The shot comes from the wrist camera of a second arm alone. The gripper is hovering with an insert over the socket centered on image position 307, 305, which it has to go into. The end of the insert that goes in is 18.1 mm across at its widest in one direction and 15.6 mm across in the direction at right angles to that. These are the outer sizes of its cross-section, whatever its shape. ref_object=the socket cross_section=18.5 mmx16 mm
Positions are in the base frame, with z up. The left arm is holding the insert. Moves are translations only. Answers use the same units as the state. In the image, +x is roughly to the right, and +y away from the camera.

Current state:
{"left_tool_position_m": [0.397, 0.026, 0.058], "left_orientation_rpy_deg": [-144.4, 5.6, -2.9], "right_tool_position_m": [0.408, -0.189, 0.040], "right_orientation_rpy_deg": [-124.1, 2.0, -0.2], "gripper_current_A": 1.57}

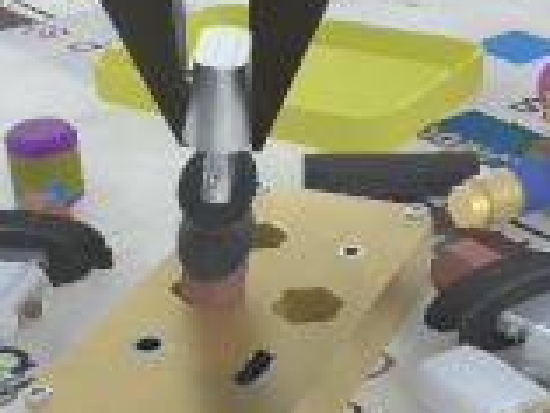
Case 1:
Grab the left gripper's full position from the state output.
[0.397, 0.026, 0.058]
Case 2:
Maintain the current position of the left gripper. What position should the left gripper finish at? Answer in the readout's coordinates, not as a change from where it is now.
[0.397, 0.026, 0.058]
